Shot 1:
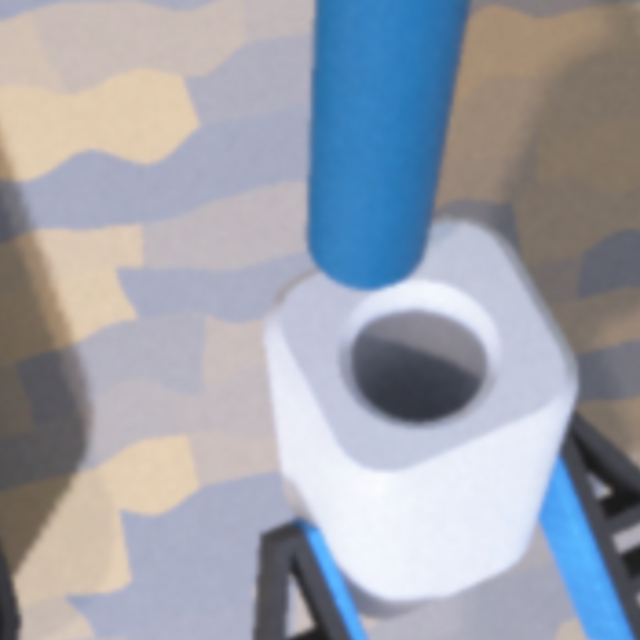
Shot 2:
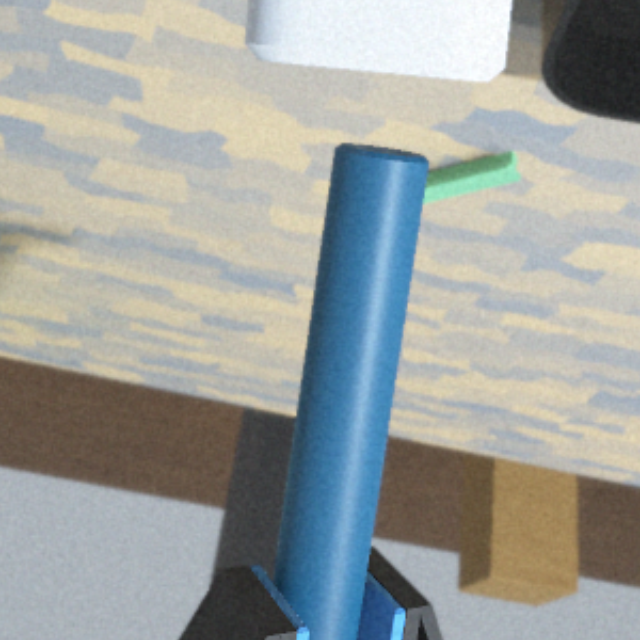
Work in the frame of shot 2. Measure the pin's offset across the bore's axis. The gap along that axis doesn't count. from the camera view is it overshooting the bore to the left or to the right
to the right
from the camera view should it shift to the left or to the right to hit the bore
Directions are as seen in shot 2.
to the left
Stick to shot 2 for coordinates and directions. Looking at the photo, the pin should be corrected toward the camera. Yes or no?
Yes
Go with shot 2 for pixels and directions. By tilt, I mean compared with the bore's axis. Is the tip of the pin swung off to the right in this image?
Yes.
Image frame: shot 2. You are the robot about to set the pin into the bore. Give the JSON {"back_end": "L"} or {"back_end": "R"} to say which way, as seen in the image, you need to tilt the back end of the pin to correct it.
{"back_end": "R"}
